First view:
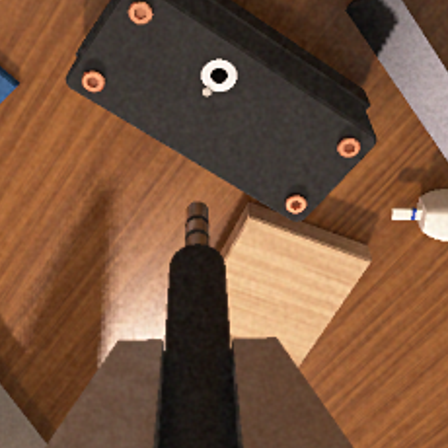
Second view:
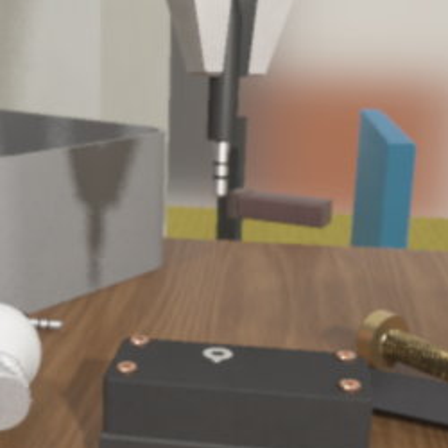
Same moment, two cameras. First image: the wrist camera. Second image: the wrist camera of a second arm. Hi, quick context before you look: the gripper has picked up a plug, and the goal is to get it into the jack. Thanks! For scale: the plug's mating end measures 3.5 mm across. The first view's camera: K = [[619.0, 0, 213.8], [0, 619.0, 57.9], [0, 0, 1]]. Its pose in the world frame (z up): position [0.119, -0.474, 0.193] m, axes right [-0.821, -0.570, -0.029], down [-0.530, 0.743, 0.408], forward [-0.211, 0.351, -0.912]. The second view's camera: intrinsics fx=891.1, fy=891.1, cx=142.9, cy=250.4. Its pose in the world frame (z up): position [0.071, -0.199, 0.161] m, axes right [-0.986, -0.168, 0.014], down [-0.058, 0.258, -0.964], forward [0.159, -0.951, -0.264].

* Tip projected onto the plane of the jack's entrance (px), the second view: [213, 357]
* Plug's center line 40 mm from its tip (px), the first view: [198, 446]
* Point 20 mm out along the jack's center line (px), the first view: [216, 121]
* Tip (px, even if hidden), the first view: [197, 209]
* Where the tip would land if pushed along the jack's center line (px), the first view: [208, 82]
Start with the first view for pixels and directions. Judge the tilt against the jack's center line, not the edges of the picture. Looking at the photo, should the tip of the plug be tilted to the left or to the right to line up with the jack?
To the right.
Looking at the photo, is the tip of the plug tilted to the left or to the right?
To the left.
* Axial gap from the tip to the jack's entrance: 44.2 mm
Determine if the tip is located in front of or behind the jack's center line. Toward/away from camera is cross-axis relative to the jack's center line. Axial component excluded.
Behind
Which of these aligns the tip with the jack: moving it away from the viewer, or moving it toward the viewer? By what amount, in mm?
Toward, 1.9 mm
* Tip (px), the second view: [219, 195]
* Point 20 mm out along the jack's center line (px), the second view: [220, 283]
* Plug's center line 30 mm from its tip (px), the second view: [224, 75]
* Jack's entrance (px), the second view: [217, 353]
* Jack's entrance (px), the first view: [219, 75]
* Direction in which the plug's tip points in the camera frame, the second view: [-0.03, 0.99, 0.16]
